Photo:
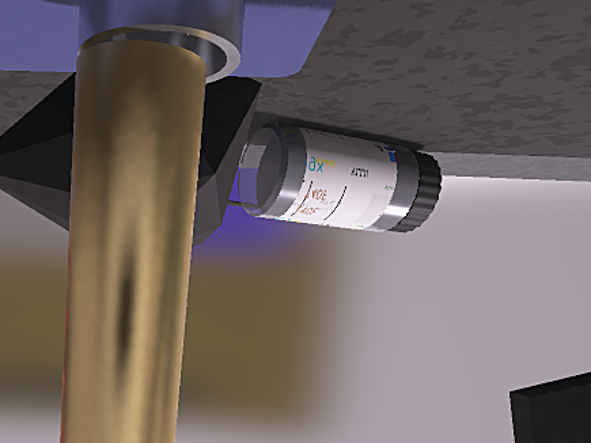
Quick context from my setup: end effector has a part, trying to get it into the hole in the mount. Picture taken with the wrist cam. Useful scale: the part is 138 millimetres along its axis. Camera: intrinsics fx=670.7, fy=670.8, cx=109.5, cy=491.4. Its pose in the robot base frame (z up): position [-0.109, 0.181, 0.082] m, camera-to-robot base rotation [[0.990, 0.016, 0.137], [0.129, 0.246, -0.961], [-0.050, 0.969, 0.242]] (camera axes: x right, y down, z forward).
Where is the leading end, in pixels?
(141, 67)

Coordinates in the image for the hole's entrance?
(158, 59)

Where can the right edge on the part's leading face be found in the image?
(206, 70)

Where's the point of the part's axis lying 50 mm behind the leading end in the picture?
(119, 414)

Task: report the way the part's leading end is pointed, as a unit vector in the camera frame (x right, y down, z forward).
[0.06, -0.97, -0.24]

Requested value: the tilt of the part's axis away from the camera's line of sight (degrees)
72°

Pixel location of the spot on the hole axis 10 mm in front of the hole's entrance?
(154, 136)

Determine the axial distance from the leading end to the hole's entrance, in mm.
1.3 mm

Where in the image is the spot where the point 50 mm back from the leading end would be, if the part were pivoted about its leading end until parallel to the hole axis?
(122, 414)

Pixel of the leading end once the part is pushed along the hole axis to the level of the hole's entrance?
(141, 57)

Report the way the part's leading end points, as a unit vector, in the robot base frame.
[0.01, 0.00, -1.00]

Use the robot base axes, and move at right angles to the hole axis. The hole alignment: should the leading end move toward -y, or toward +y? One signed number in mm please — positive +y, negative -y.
-0.3

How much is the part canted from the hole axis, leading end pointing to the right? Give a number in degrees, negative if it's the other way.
+1

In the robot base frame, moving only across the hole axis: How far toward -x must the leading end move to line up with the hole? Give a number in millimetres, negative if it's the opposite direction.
-2.5

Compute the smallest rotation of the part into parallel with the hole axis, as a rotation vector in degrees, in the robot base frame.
[0, 1, 0]

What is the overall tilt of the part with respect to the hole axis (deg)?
1°
